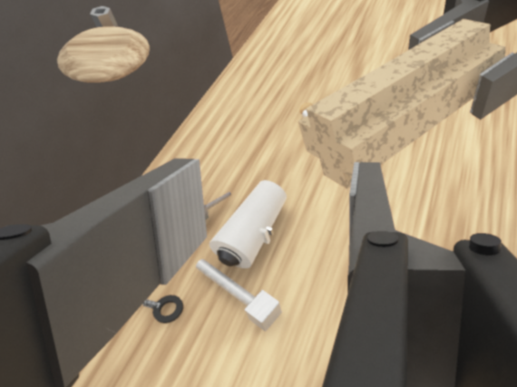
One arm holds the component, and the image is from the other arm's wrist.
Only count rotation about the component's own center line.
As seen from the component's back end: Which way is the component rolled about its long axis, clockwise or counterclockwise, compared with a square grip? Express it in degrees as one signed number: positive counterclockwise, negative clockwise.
-15
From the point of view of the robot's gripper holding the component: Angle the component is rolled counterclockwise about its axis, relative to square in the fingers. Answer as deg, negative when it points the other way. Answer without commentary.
-15
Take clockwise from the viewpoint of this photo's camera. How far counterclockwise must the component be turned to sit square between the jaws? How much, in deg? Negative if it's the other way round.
-15
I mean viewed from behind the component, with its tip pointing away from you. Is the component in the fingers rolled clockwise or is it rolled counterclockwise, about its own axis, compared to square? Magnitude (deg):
clockwise, 15 degrees
